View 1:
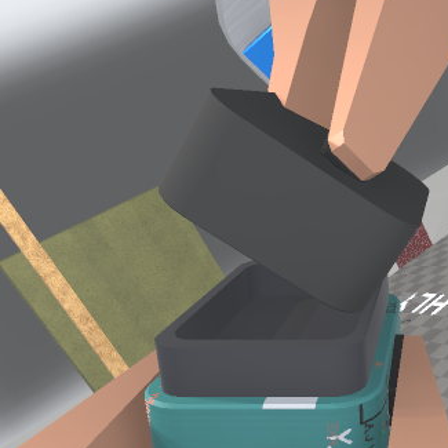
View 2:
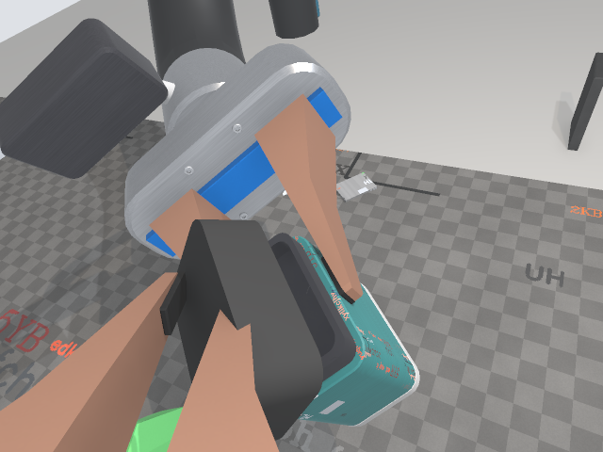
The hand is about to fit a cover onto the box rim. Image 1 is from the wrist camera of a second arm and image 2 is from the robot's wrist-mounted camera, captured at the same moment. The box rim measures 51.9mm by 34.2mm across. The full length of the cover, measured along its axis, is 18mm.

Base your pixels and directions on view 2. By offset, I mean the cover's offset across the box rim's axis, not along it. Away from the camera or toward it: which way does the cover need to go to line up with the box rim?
away
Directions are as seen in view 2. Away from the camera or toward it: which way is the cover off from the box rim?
toward
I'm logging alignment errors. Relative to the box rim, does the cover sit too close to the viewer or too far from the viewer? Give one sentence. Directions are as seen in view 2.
It sits too close to the viewer.
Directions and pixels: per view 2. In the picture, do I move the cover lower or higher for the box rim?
Move it higher in the picture.
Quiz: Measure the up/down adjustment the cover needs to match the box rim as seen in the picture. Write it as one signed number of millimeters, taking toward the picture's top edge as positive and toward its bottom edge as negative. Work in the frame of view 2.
+5 mm
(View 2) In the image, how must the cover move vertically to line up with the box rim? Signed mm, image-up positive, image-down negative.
+5 mm
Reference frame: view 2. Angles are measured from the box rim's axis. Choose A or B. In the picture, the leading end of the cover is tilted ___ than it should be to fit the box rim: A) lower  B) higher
B
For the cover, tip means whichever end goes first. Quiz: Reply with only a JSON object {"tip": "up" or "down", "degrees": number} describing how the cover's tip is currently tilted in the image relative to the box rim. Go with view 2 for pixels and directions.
{"tip": "up", "degrees": 27}
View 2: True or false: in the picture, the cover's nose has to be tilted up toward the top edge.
False
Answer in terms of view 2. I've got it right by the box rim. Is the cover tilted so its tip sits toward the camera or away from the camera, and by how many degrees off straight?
Tip toward the camera, 21°
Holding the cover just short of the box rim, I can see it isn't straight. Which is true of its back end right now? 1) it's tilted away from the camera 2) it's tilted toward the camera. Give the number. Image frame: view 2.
1
